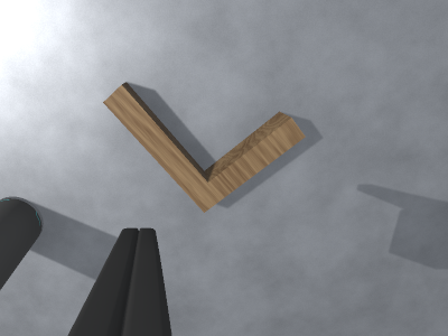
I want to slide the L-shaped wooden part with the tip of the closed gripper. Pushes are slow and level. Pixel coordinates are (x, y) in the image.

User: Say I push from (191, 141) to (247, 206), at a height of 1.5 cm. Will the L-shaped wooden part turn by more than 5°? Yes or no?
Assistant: No
